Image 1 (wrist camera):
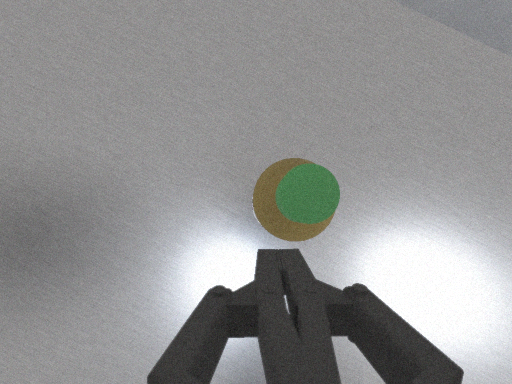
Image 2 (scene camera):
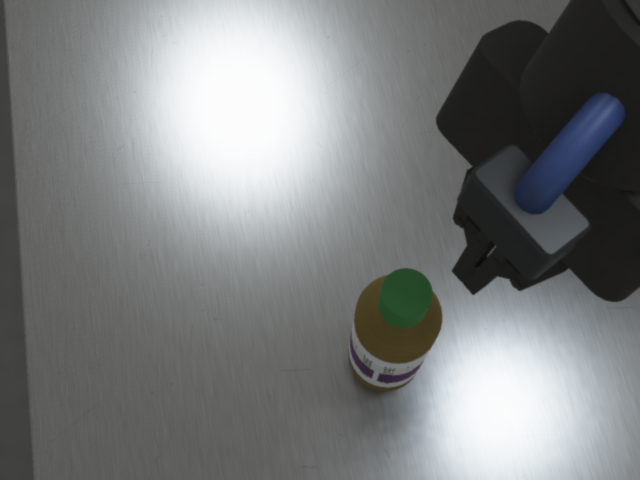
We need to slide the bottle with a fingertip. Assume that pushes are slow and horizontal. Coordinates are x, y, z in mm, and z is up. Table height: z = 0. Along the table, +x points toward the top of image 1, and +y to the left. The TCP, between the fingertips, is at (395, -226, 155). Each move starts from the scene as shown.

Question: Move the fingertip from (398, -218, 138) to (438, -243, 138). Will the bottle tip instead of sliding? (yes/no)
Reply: yes

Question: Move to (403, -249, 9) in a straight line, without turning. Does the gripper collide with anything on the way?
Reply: Yes.

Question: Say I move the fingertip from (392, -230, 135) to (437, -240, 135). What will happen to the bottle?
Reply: It starts to tip over.

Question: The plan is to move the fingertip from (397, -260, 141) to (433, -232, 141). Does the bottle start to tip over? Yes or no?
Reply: Yes
